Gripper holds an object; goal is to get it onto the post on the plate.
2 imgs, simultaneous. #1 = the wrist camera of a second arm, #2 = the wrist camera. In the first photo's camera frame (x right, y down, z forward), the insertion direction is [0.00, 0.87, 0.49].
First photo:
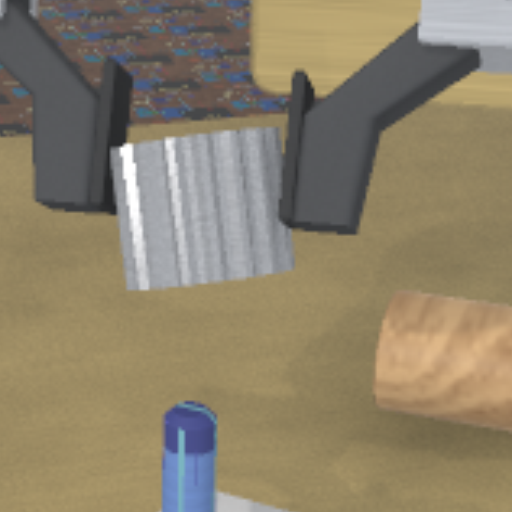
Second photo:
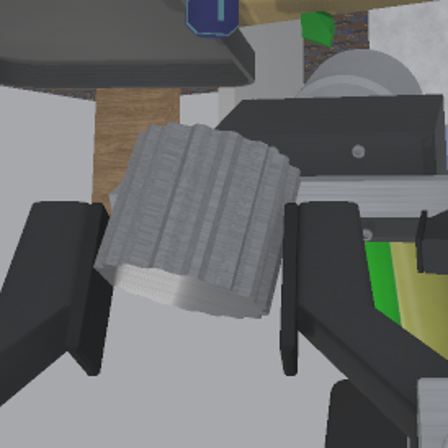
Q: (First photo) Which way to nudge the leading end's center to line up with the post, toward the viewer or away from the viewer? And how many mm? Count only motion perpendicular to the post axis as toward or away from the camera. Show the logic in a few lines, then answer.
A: The first photo: leading end at [210, 279], post at [190, 409]
The second photo: leading end at [219, 160], post at [211, 34]
Let g be the gap along the axis, d the offset away from the first photo's camera, and s the offset to the right in the first photo
s ≈ 2.8 mm
In the first photo it looks 19.9 mm out along the axis: 0.9 g + 0.44 d = 19.9
In the second photo it looks 19.5 mm out along the axis: 0.98 g - 0.2 d - 0.07 s = 19.5
Solving: g = 20.7 mm, d = 2.9 mm
So: 2.9 mm toward
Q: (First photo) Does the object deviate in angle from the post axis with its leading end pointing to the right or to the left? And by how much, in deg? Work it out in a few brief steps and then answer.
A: Leading end at [210, 279]
20 mm back along its center line: [195, 147]
If it were straight, that would be at [213, 153]
The difference has a component of 18.9 px to the left
At about 6.64 px/mm, that's 18.9 / 6.64 = 2.8 mm
Its tail end leans asin(2.8 / 20) = 8° that way, so its leading end points to the right
So: 8° right
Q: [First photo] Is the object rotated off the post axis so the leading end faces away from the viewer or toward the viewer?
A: toward
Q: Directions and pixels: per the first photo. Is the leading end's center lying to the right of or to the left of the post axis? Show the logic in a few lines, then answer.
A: Leading end at [210, 279], post at [190, 409]
Gap along the axis ≈ 20.8 mm
Pushed straight on, it lands at [207, 401]
Its miss has a component of 17.3 px to the right
Scale that way ≈ 6.26 px/mm
Offset = 17.3 / 6.26 = 2.8 mm
So: right
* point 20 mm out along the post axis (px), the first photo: [192, 291]
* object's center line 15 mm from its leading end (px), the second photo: [193, 251]
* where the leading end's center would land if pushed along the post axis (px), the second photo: [222, 30]
